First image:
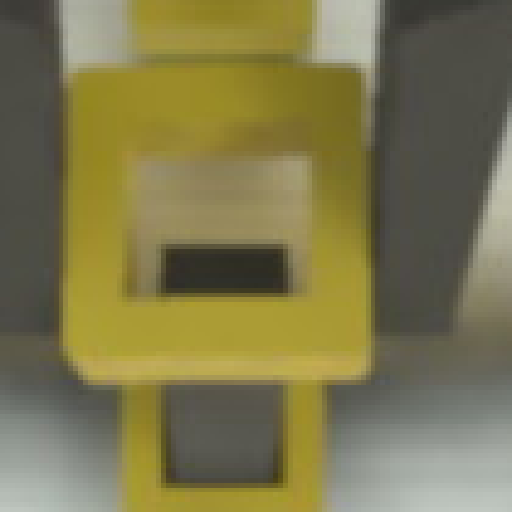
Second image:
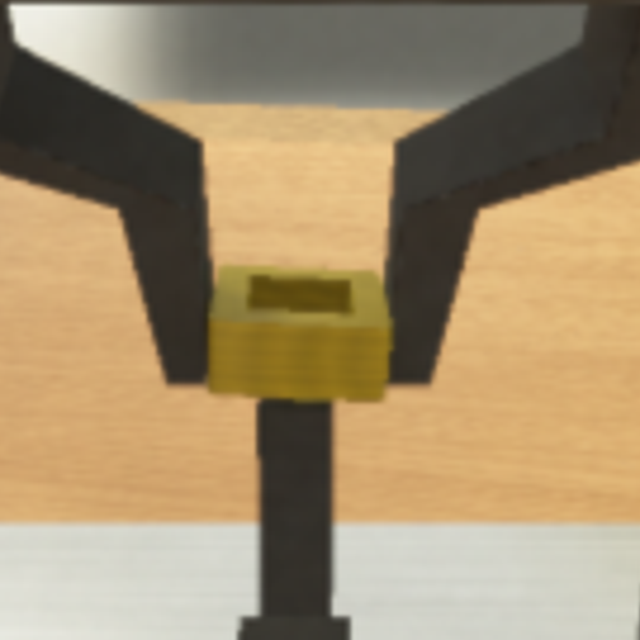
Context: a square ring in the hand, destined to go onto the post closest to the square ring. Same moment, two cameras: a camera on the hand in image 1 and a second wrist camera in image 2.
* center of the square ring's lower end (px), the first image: x=223, y=241
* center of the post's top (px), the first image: x=224, y=307
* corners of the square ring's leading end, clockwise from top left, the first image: x=84, y=108, x=362, y=104, x=368, y=380, x=79, y=383
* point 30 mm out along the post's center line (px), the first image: x=225, y=166
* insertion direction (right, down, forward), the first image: [0.00, 0.26, 0.97]
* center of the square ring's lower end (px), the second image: x=296, y=365
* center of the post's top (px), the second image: x=295, y=393
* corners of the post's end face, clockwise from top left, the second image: x=259, y=379, x=332, y=379, x=335, y=409, x=256, y=409
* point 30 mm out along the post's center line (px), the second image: x=295, y=89
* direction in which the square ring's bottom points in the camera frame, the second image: [-0.05, 0.94, 0.34]
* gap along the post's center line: 4.2 mm
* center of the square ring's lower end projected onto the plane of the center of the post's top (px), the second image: x=296, y=406
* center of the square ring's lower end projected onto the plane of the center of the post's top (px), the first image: x=223, y=258
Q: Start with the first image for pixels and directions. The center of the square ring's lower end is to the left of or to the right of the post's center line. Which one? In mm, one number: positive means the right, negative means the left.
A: -0.1
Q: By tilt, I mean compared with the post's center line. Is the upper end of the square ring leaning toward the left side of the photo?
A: Yes
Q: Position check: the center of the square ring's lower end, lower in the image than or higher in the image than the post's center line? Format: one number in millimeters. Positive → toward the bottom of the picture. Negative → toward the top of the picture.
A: -2.9
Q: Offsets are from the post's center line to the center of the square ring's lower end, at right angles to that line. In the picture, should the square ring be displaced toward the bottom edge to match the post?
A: Yes
